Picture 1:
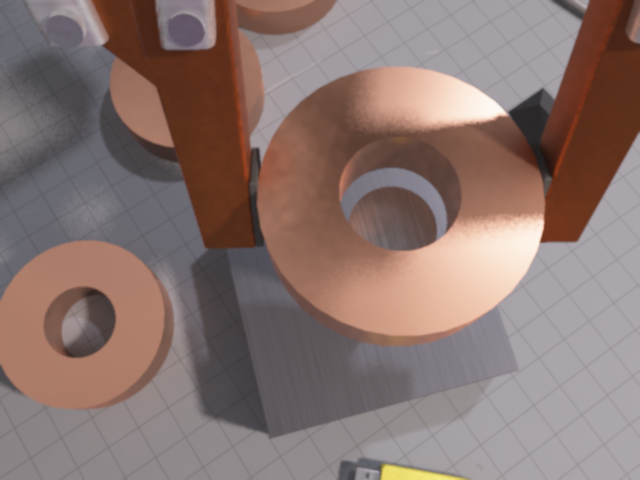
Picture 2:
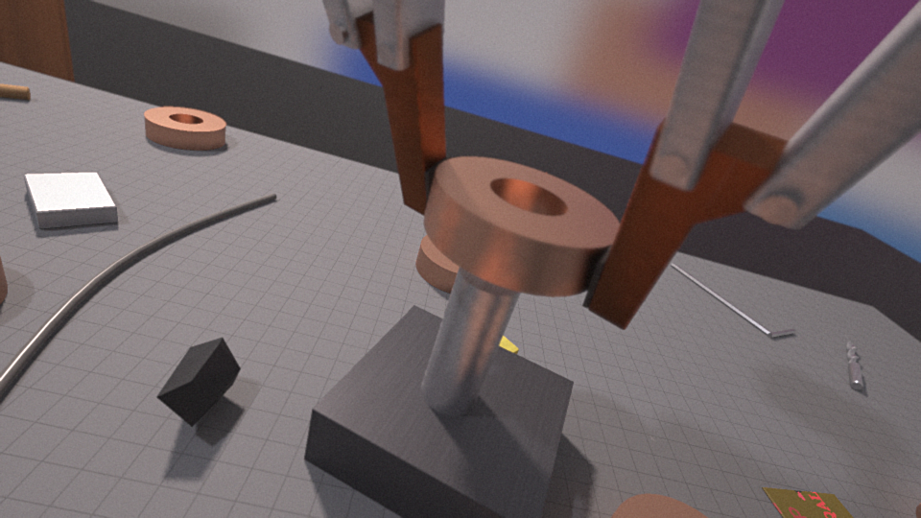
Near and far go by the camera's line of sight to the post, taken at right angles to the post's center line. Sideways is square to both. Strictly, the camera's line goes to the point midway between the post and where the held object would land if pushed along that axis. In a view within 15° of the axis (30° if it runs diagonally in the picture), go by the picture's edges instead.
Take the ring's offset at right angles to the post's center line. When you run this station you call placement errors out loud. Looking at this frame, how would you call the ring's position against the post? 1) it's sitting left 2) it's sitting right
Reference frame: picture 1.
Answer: 1
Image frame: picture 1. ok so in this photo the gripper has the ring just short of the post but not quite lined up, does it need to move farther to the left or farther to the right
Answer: farther to the right
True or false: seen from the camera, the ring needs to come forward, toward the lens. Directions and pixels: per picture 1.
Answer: False
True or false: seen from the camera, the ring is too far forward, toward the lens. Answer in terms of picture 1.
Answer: True
